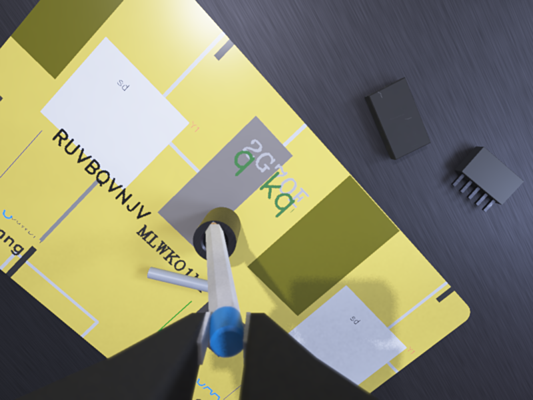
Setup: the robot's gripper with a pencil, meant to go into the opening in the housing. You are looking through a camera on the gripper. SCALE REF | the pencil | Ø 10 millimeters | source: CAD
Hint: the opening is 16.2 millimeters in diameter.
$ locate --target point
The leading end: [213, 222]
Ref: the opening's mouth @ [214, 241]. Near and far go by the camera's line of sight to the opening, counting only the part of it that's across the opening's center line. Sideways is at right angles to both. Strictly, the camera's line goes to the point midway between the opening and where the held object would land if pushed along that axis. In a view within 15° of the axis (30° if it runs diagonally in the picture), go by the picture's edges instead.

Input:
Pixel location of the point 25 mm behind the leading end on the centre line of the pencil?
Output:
[214, 234]

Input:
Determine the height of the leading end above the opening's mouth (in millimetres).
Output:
5.8

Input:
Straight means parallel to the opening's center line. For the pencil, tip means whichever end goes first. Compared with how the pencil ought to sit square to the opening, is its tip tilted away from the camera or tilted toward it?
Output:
Away from the camera

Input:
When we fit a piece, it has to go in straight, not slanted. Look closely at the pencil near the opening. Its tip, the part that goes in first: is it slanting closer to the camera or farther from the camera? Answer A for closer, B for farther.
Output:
B

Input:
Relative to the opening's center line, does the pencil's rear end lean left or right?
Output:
right

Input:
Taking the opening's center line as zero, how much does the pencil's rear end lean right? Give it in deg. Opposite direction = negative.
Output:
9.8

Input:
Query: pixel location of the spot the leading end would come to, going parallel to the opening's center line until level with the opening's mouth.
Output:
[214, 219]

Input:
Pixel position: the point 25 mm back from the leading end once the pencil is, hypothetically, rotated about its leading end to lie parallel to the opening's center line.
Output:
[206, 234]

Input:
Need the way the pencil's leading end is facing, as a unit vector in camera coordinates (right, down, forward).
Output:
[-0.19, -0.21, 0.96]

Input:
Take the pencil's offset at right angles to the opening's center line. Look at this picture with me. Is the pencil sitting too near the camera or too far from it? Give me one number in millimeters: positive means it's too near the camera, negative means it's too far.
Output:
+13.5 mm

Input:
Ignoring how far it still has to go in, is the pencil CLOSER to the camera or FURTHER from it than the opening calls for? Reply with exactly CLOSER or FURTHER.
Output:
CLOSER
